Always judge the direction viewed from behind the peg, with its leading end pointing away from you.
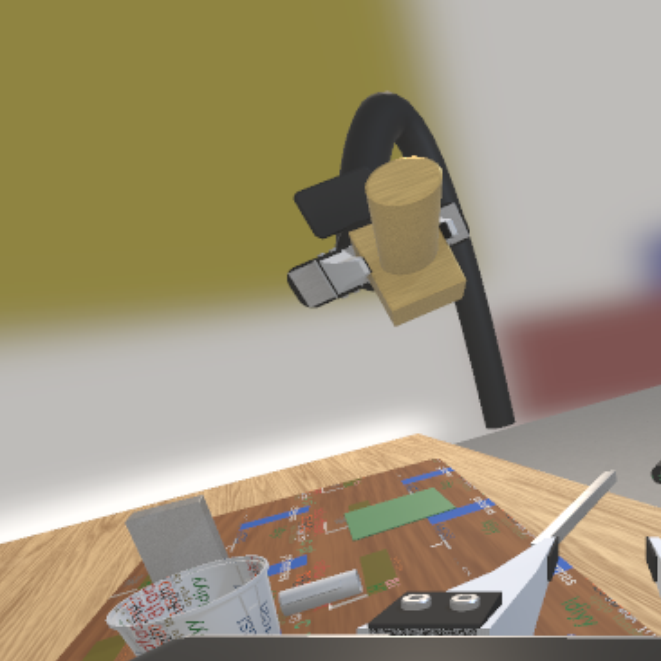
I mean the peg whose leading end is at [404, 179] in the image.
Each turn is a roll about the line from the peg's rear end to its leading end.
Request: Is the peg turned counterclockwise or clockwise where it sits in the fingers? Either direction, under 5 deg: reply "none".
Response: none
